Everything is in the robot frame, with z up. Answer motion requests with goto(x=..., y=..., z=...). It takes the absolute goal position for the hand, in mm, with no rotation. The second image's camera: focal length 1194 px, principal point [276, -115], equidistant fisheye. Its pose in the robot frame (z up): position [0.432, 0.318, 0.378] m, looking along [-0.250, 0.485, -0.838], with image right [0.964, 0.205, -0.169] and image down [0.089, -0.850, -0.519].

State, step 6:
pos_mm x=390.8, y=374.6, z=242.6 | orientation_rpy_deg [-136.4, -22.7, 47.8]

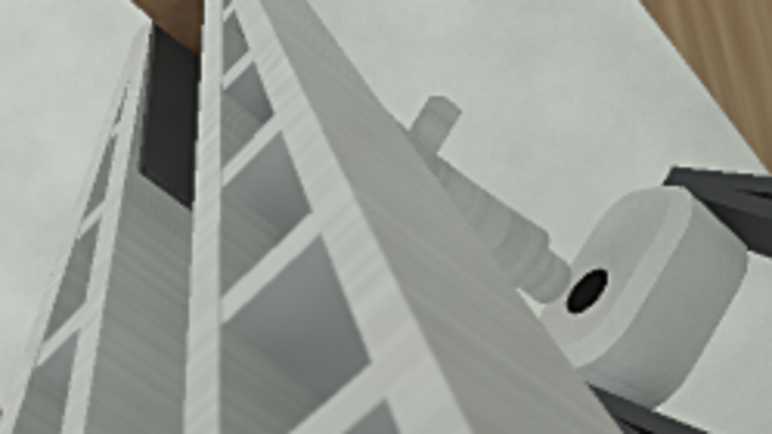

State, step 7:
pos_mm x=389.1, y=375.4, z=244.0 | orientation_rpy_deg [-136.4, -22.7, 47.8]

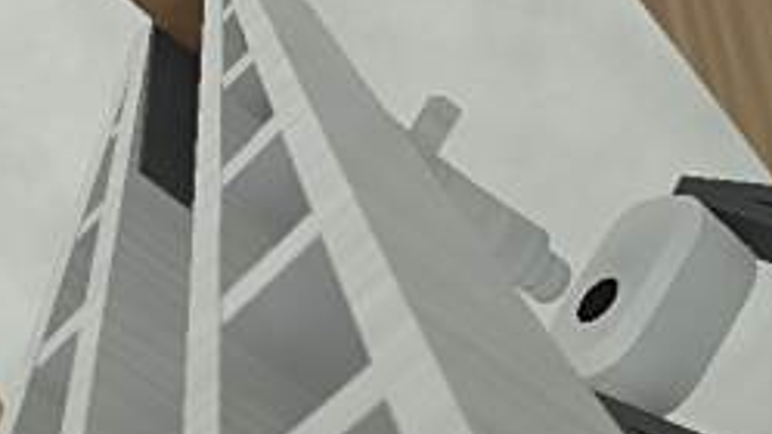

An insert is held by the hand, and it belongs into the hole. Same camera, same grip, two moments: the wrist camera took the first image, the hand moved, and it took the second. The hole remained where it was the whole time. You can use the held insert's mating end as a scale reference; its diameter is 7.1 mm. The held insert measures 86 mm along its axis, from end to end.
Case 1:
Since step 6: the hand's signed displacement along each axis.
x=-1.7, y=0.8, z=1.4
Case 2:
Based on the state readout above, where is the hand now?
x=389.1, y=375.4, z=244.0
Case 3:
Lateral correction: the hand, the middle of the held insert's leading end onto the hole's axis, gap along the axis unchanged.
goto(x=390.0, y=377.5, z=243.9)
